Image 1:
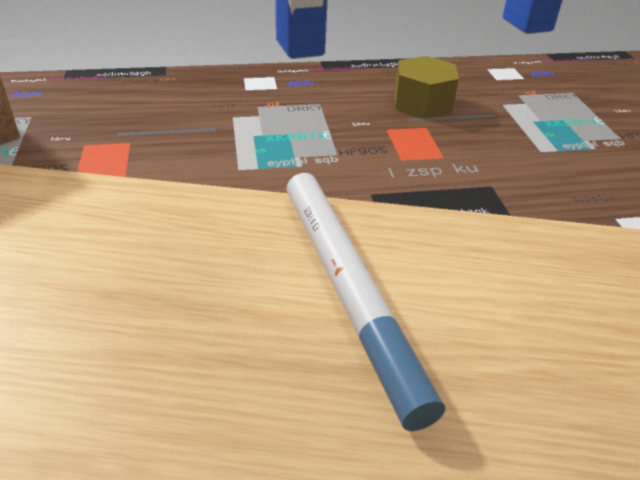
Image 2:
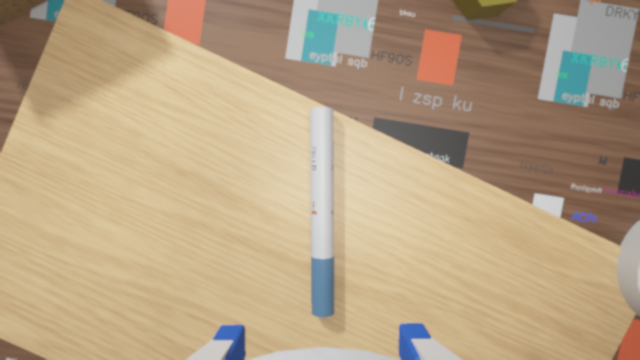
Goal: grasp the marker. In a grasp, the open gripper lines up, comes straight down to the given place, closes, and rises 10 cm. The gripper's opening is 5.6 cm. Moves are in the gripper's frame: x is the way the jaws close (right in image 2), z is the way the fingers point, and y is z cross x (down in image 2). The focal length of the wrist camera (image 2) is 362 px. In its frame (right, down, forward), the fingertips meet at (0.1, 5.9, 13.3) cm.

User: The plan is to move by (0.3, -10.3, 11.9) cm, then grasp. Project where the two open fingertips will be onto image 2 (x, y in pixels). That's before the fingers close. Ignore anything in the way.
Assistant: (282, 106) and (364, 105)

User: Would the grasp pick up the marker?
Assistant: Yes

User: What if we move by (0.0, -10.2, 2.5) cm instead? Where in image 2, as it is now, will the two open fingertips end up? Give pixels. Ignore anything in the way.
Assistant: (252, 73) and (386, 72)

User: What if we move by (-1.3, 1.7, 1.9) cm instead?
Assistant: (226, 357) and (358, 356)

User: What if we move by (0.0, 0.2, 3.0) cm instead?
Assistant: (259, 311) and (384, 310)

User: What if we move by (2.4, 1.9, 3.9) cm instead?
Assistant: (312, 338) and (430, 337)

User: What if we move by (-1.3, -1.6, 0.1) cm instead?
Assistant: (208, 298) and (361, 296)

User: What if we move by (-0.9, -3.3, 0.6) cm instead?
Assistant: (223, 248) and (371, 247)

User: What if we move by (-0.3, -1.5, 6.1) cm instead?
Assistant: (263, 256) and (368, 255)
